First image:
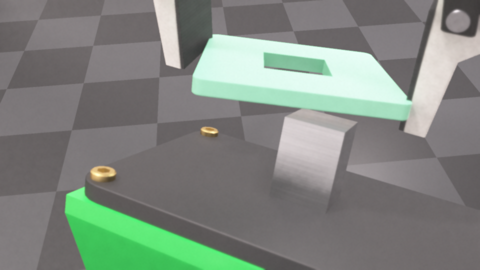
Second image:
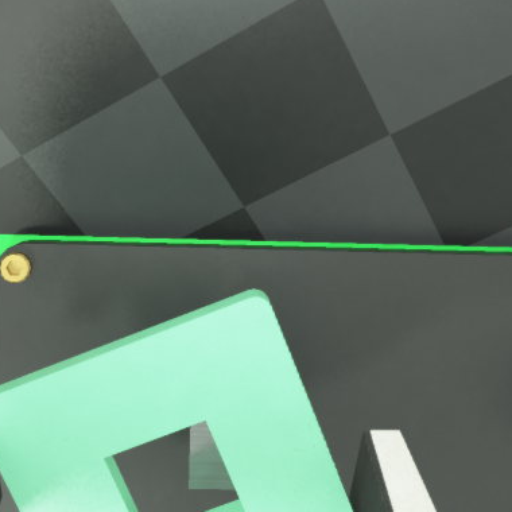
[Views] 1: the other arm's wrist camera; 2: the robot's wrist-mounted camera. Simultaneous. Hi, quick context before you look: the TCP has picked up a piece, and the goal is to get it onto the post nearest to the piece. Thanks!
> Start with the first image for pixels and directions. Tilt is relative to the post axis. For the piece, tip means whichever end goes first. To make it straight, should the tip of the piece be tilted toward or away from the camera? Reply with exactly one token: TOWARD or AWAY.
TOWARD

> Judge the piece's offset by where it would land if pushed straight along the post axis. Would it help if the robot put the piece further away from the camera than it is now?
No

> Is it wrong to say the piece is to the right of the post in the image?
Yes

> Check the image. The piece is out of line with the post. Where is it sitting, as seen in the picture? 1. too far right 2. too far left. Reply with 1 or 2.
2

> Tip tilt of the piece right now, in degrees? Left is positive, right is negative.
-1.7°

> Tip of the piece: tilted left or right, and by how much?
Right by 1.7°
